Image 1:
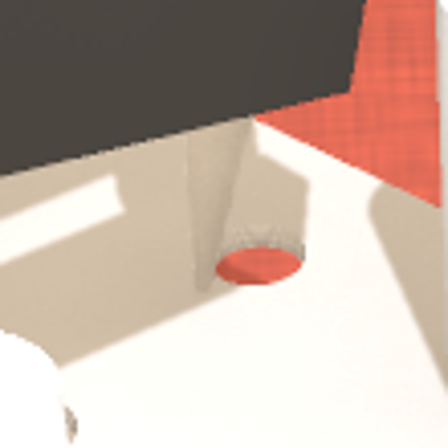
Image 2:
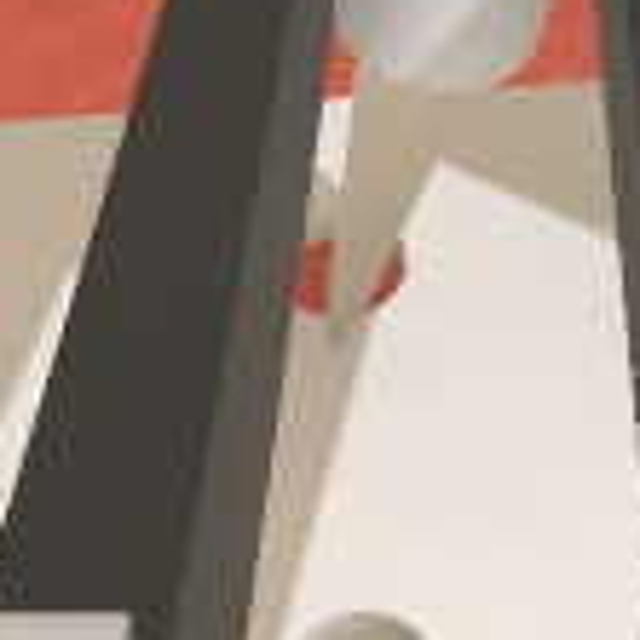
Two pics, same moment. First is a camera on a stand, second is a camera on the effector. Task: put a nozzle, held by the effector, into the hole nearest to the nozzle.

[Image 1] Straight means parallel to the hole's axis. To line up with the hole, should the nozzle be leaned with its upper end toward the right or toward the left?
Its upper end should be leaned toward the left.
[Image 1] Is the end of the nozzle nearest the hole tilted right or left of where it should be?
left
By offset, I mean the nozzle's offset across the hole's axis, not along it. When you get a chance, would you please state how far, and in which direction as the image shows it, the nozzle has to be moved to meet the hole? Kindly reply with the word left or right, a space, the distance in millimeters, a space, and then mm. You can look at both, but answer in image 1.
right 6 mm
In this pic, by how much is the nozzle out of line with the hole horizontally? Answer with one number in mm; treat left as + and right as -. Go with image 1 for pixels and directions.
+6 mm
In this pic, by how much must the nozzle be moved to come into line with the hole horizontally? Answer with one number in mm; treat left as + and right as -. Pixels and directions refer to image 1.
-6 mm
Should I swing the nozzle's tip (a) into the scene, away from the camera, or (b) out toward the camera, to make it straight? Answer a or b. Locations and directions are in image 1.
b
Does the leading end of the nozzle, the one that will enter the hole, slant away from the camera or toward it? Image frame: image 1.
away
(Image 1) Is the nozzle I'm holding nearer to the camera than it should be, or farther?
It's nearer than it should be.
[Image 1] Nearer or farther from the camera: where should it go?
farther
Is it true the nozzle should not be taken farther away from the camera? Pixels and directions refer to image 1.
No
